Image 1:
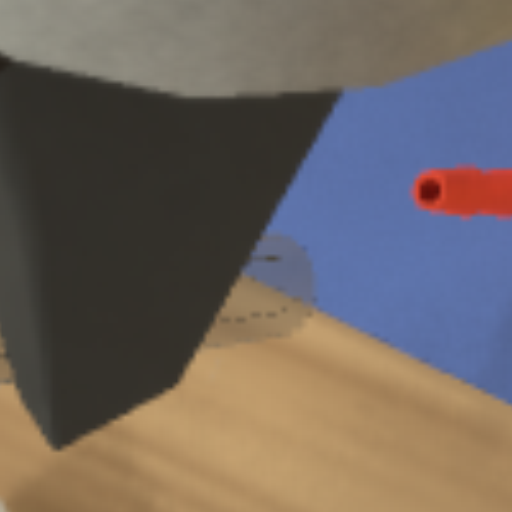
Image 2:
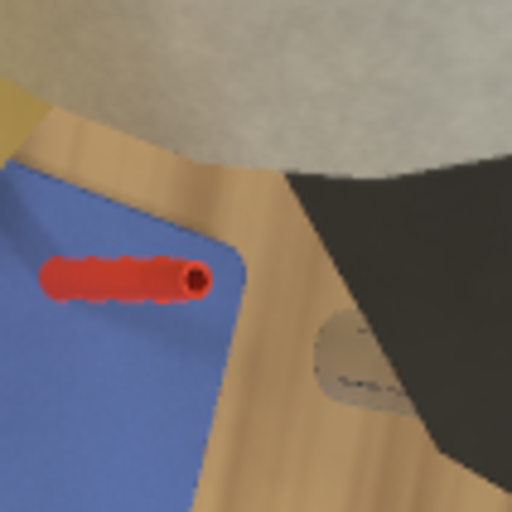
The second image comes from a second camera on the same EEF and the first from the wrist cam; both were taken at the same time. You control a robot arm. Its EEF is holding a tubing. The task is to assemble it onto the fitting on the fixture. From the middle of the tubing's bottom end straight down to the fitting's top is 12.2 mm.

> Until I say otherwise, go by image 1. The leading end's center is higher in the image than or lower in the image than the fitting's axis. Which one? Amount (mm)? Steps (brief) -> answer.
Leading end at (277, 284), fitting at (429, 190)
Gap along the axis ≈ 12.2 mm
Pushed straight on, it lands at (357, 283)
Its miss has a component of 92.8 px toward the bottom of the picture
Scale that way ≈ 11.92 px/mm
Offset = 92.8 / 11.92 = 7.8 mm
Answer: 7.8 mm lower
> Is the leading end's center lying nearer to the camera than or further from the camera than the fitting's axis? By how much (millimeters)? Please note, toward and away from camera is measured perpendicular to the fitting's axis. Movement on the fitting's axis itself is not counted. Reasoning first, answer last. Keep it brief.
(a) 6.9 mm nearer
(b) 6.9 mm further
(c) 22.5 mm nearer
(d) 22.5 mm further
Image 1: leading end at (277, 284), fitting at (429, 190)
Image 2: leading end at (349, 356), fitting at (196, 280)
Let g be the gap along the axis, d the offset away from image 1's camera, and s the offset downward in image 1
s ≈ 7.8 mm
In image 1 it looks 12.0 mm out along the axis: 0.52 g + 0.85 d - 0.03 s = 12.0
In image 2 it looks 6.4 mm across the axis (down is positive): 1.0 d - 0.06 s = 6.4
Solving: g = 12.3 mm, d = 6.9 mm
Answer: b
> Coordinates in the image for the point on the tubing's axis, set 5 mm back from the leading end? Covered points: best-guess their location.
(239, 290)
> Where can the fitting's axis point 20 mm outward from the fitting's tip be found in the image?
(295, 186)
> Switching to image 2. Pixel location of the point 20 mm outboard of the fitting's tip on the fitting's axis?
(318, 281)
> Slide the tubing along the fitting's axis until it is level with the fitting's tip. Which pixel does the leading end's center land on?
(275, 352)
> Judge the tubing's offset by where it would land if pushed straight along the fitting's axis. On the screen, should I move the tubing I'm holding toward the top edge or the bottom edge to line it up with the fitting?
top
